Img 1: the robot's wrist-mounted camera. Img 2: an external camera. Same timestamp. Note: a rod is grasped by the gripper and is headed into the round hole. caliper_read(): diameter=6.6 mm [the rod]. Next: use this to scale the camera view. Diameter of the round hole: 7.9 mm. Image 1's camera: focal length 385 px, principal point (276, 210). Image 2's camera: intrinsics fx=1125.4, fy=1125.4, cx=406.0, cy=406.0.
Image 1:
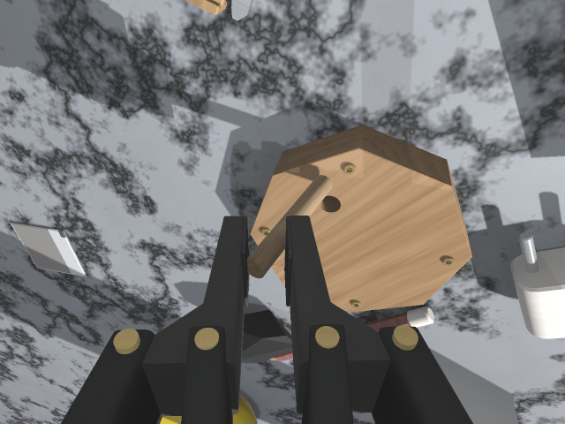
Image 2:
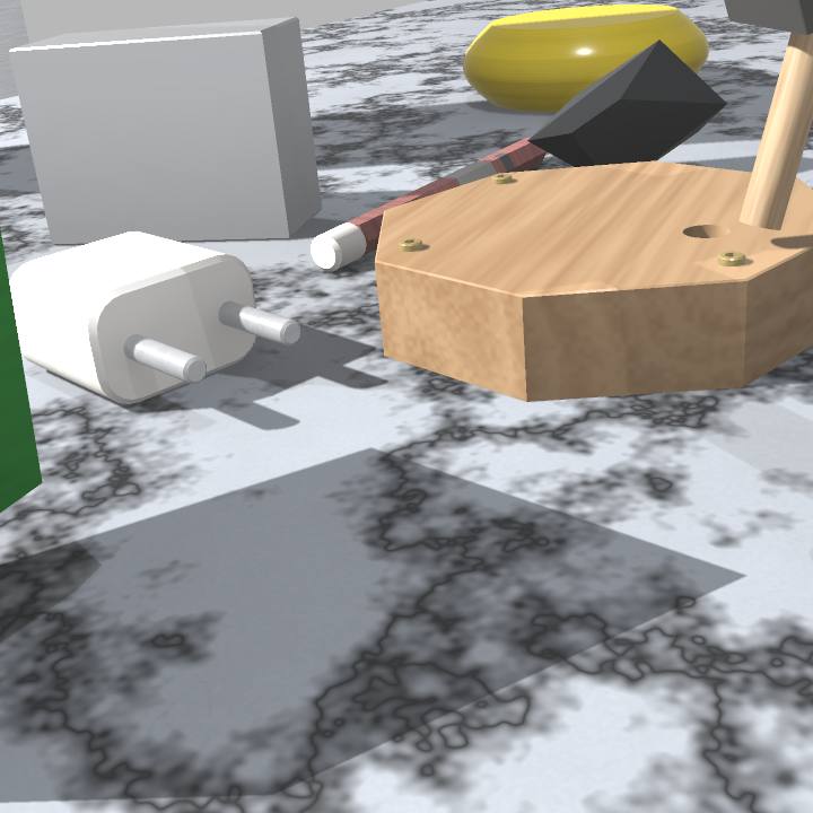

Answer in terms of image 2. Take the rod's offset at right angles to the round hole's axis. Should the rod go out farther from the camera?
Yes
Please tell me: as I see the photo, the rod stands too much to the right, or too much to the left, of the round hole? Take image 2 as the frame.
Too much to the right
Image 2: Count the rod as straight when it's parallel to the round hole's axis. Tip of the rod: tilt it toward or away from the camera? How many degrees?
Away, 10°
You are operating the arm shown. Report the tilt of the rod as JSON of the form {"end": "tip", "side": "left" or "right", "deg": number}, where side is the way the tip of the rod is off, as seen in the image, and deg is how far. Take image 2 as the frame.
{"end": "tip", "side": "left", "deg": 13}
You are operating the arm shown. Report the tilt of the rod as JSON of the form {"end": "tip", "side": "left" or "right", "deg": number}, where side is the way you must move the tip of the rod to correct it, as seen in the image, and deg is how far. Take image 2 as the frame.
{"end": "tip", "side": "right", "deg": 13}
